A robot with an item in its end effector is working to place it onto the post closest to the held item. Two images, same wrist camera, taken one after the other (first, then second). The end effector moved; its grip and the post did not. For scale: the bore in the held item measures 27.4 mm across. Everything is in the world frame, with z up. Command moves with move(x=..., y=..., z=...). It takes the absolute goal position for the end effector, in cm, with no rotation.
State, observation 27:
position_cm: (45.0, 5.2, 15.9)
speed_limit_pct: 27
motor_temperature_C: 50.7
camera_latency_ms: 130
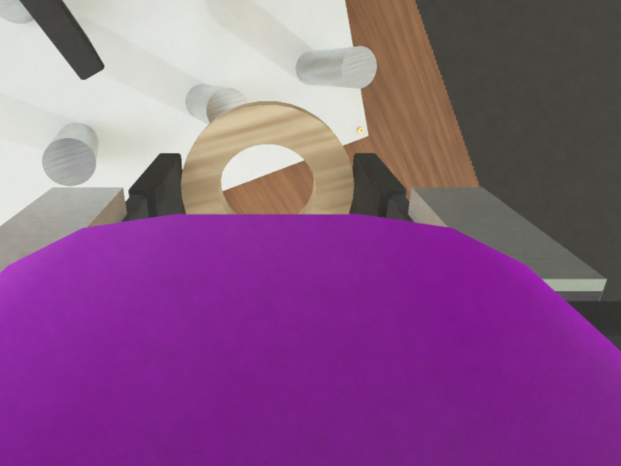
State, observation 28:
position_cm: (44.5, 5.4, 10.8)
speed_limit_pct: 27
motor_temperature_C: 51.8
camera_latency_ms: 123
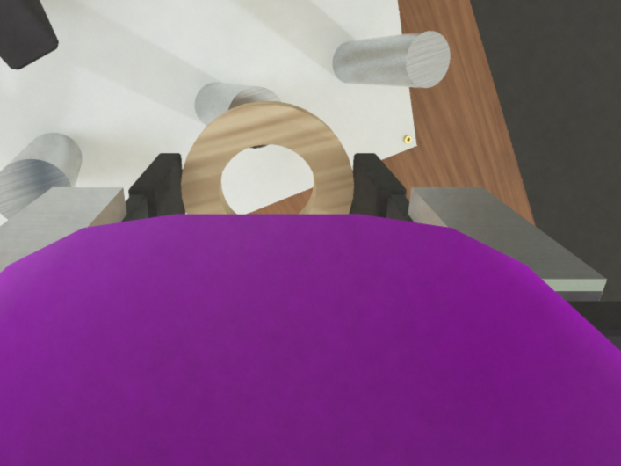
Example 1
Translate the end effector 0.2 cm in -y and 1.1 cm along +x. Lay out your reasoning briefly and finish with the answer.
Now at (44.5, 5.4, 10.8)
Move by (1.1, -0.2, 0.0)
x: 44.5 + 1.1 = 45.6
y: 5.4 - 0.2 = 5.2
z: 10.8 + 0.0 = 10.8
Final answer: move(x=45.6, y=5.2, z=10.8)
